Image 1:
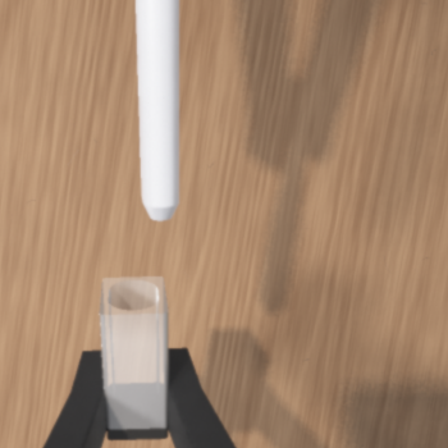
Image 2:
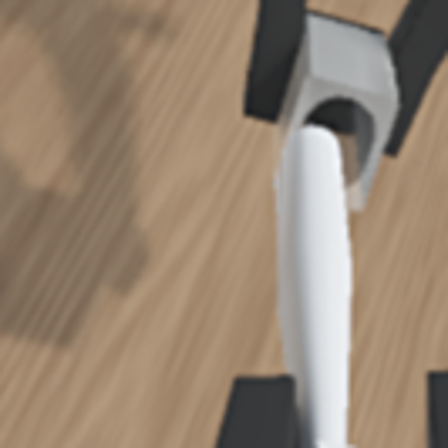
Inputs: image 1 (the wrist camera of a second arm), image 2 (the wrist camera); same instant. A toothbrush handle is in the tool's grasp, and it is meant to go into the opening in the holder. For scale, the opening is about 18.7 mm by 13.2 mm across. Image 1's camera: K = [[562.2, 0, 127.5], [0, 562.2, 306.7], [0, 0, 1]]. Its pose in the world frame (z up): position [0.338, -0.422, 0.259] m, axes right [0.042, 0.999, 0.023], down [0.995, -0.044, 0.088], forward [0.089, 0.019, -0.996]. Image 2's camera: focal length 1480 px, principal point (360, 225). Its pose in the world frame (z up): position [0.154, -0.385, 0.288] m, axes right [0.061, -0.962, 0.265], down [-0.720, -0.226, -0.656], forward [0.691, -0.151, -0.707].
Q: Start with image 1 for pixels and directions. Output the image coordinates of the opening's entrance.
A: (133, 294)
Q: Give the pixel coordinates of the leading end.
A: (160, 215)
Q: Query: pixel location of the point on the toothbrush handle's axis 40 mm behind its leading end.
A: (157, 28)
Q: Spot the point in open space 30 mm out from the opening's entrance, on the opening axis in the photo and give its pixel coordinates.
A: (130, 183)
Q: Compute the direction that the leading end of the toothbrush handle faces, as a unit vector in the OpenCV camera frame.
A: [0.04, 0.89, 0.45]
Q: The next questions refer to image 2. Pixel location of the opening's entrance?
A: (334, 144)
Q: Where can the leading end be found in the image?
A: (307, 157)
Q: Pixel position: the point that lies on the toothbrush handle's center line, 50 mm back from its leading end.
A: (314, 303)
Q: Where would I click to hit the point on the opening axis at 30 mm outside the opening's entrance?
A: (339, 215)
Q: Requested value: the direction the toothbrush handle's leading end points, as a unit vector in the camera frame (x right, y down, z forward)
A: [-0.05, -0.43, 0.90]
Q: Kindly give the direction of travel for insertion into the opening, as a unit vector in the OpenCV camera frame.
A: [-0.04, -0.43, 0.90]
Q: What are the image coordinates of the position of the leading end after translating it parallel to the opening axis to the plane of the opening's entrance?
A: (305, 106)
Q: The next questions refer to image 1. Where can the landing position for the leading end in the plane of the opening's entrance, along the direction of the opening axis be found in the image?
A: (160, 302)
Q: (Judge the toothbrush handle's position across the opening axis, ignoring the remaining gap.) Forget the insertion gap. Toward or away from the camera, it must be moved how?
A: Away from the camera
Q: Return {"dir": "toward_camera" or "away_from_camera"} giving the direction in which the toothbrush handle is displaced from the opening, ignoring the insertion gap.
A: {"dir": "toward_camera"}
